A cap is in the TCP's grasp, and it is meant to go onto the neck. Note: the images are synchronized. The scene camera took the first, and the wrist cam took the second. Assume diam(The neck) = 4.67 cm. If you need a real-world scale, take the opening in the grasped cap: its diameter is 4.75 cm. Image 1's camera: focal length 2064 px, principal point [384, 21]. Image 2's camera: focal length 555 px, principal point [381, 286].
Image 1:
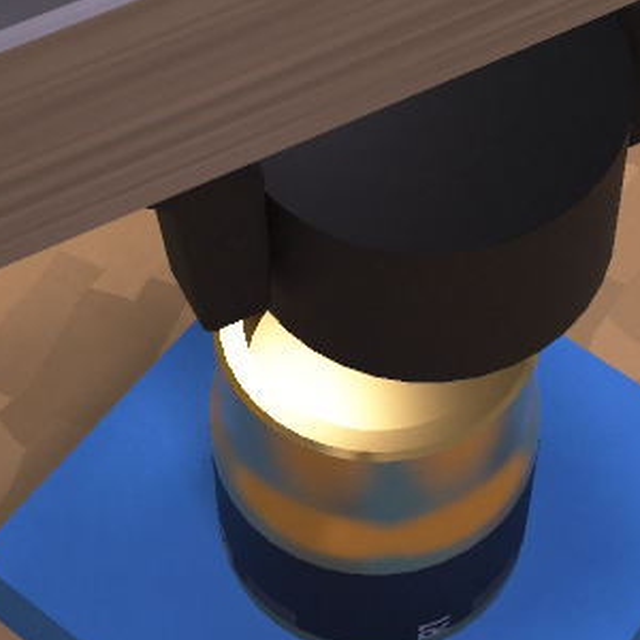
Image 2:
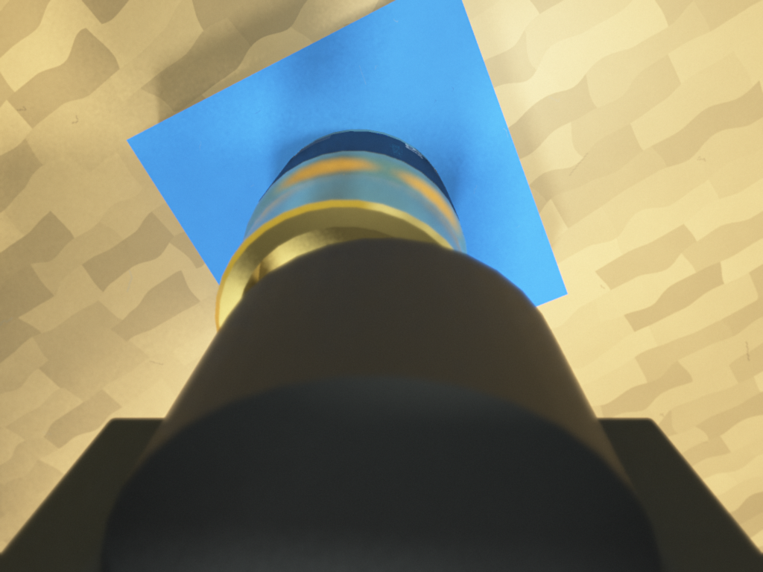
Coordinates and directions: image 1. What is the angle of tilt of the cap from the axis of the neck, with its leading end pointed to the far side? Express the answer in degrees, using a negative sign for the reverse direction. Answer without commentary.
1

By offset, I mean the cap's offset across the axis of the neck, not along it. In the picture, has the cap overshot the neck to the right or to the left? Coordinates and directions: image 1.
It has overshot to the right.

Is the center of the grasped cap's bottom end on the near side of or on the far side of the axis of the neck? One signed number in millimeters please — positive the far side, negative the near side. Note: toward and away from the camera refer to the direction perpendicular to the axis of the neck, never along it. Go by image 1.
2.5
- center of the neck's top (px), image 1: [377, 307]
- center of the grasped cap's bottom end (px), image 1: [425, 214]
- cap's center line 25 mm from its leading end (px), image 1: [426, 105]
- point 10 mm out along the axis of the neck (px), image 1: [378, 269]
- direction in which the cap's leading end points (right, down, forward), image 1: [0.01, 0.62, 0.79]
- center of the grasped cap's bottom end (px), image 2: [385, 404]
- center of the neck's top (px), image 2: [347, 330]
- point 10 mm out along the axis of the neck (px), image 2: [344, 361]
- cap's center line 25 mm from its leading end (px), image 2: [379, 553]
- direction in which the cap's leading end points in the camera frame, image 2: [0.03, -0.41, 0.91]
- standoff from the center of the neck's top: 20.2 mm
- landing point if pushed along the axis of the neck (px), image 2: [384, 335]
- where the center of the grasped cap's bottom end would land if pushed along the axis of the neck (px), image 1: [421, 293]

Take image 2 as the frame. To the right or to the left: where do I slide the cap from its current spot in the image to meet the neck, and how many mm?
To the left, 6.5 mm

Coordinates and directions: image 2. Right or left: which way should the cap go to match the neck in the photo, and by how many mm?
Left, 6.5 mm
